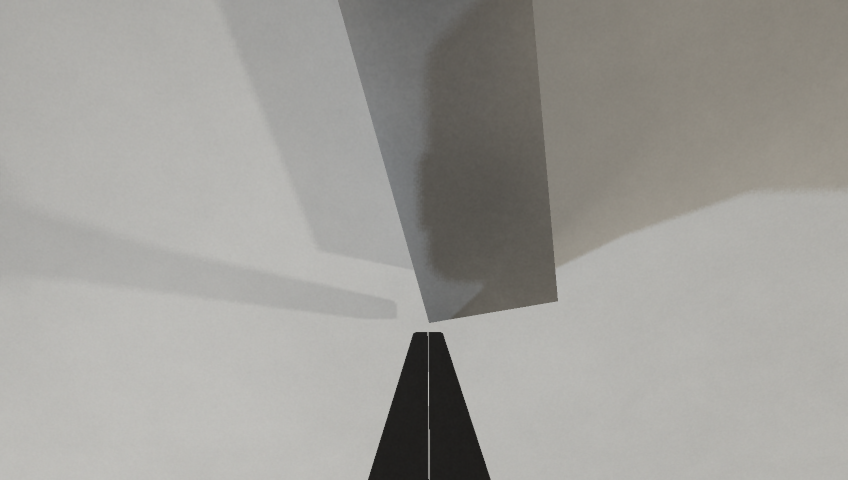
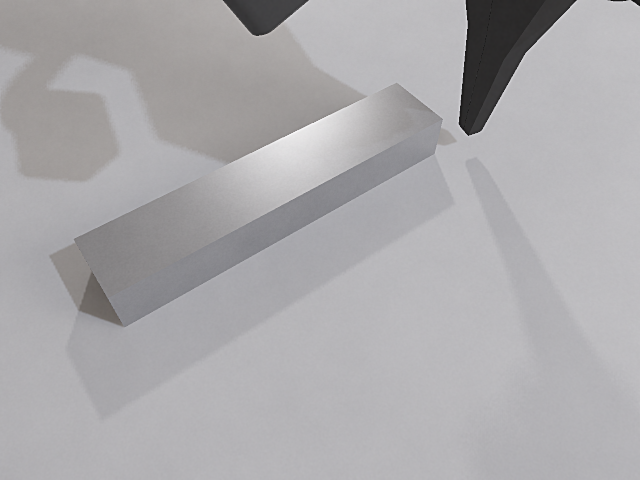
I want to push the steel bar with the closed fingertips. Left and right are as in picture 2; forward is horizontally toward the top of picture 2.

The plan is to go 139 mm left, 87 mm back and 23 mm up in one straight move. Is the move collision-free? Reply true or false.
false
